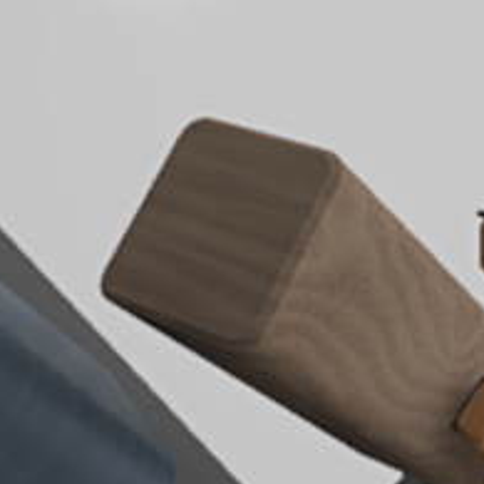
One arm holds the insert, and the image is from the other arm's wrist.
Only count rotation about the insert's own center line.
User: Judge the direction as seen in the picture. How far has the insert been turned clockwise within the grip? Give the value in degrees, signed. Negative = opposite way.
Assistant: -12
